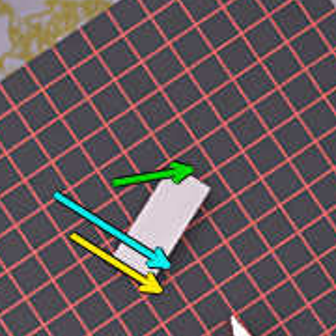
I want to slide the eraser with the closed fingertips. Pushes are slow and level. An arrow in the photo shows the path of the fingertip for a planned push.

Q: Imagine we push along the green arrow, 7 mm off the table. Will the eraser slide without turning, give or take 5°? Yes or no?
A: No
